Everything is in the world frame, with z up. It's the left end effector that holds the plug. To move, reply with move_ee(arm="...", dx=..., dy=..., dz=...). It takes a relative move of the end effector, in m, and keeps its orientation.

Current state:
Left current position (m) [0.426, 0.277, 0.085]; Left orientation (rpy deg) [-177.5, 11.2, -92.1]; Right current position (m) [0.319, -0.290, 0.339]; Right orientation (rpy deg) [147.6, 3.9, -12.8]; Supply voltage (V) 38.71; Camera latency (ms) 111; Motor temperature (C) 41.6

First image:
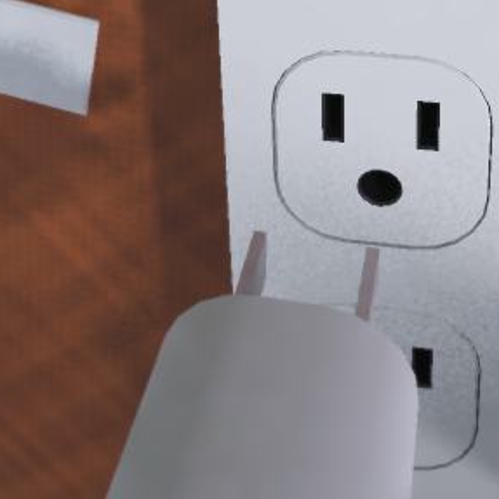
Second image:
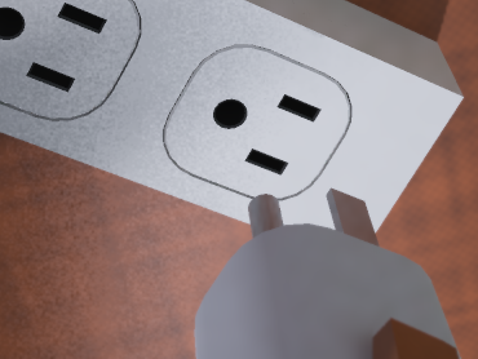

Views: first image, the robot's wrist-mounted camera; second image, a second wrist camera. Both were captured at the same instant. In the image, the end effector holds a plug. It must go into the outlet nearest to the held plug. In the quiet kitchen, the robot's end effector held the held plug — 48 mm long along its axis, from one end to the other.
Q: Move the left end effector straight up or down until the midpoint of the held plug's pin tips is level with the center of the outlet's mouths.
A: move_ee(arm="left", dx=0.000, dy=0.000, dz=-0.030)
